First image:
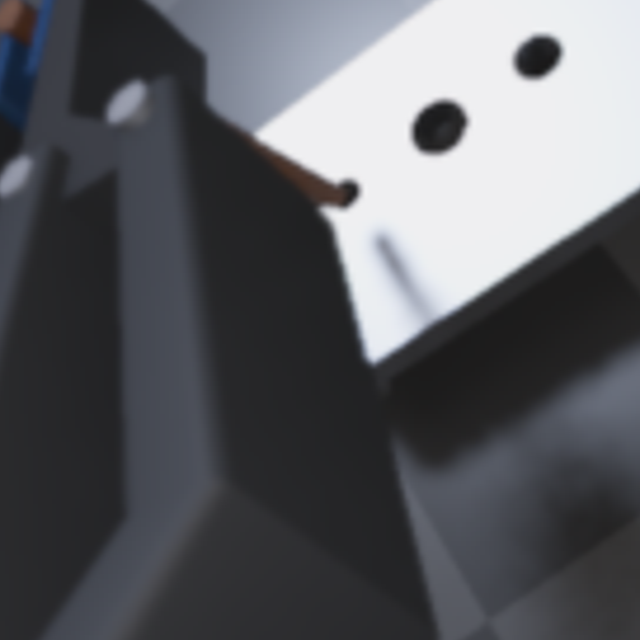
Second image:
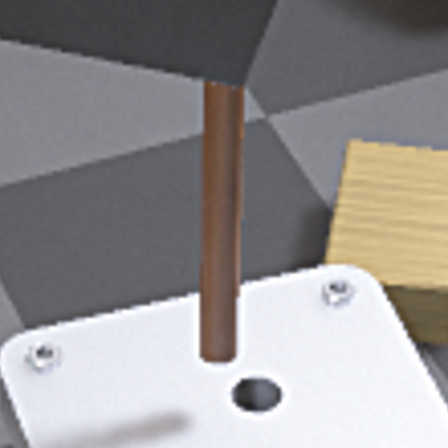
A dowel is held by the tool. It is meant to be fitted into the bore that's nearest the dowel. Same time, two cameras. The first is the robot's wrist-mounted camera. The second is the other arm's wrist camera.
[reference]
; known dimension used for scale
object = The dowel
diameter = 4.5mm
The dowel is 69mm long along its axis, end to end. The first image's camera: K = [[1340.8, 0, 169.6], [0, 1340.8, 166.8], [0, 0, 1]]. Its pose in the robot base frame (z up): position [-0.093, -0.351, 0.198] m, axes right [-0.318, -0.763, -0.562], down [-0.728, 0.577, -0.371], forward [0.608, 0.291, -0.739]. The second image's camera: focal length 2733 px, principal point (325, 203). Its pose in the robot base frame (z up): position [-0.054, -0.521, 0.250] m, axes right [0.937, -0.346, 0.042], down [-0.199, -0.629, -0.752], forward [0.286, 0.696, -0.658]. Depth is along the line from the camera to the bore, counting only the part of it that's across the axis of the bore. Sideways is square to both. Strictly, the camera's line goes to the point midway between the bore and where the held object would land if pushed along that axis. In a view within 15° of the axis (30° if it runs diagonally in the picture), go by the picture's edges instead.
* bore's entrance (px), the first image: (345, 193)
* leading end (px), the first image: (333, 196)
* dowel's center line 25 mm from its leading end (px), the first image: (233, 141)
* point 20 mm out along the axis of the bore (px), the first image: (283, 146)
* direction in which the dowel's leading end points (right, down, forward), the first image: [0.65, 0.33, 0.68]
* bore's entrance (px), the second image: (256, 394)
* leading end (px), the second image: (218, 353)
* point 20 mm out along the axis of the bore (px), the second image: (260, 270)
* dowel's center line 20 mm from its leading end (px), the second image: (221, 211)
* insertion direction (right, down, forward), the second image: [-0.04, 0.75, 0.66]
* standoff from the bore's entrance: 9 mm
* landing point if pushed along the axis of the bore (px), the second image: (217, 405)
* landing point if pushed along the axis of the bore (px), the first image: (358, 216)
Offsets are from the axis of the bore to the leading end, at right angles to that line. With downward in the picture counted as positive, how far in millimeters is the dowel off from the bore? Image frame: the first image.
+2 mm
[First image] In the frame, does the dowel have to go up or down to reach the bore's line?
It has to go up in the frame.
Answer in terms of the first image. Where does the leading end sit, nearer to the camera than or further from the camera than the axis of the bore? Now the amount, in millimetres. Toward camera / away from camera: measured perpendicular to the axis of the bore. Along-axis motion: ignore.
nearer, 5 mm
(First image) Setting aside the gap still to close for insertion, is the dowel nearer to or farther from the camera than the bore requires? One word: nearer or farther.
nearer
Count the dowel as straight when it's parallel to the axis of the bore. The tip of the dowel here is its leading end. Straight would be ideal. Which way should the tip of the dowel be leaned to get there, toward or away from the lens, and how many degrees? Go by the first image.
Away from the lens, 4°
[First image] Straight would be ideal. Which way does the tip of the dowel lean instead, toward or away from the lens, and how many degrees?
Toward the lens, 4°
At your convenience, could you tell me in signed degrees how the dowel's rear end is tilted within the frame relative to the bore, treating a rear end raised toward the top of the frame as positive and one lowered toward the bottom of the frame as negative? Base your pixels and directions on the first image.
-5°
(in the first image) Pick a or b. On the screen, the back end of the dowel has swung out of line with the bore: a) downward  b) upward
a
